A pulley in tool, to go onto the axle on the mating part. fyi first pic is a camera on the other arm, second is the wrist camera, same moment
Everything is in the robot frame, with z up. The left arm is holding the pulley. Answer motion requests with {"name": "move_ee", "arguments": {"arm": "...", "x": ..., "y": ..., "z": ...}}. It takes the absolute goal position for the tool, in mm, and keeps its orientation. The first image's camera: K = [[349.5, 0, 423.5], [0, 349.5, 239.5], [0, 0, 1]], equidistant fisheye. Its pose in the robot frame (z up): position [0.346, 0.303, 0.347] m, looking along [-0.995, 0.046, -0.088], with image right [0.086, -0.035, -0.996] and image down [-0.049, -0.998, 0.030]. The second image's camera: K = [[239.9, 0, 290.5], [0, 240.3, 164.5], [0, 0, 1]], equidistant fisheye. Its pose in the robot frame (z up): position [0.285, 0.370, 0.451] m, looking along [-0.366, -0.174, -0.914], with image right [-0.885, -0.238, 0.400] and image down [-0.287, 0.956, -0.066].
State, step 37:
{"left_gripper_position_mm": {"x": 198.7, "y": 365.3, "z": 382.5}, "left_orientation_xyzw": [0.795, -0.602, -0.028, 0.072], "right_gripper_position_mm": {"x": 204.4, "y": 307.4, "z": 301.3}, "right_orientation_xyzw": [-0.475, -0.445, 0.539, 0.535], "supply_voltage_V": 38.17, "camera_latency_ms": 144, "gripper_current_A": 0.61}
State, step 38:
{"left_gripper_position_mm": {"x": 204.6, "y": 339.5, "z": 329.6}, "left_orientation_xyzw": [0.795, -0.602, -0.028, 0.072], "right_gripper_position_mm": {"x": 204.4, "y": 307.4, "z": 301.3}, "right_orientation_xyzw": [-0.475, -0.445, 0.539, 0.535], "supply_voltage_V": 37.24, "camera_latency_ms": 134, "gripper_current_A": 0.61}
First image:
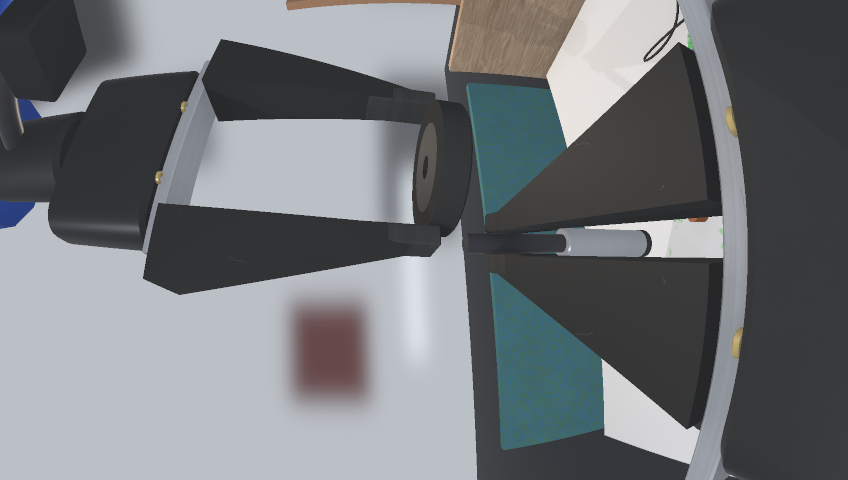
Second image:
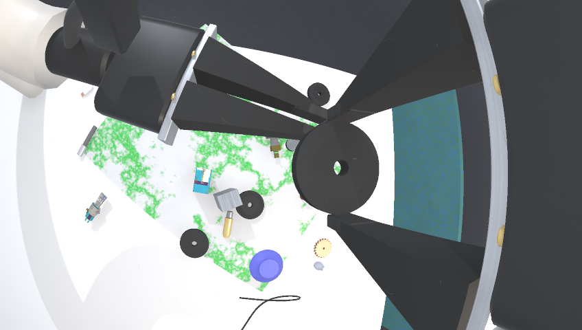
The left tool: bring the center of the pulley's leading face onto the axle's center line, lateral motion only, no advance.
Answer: {"name": "move_ee", "arguments": {"arm": "left", "x": 209.7, "y": 308.5, "z": 330.0}}
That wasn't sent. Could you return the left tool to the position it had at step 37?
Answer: {"name": "move_ee", "arguments": {"arm": "left", "x": 198.7, "y": 365.3, "z": 382.5}}
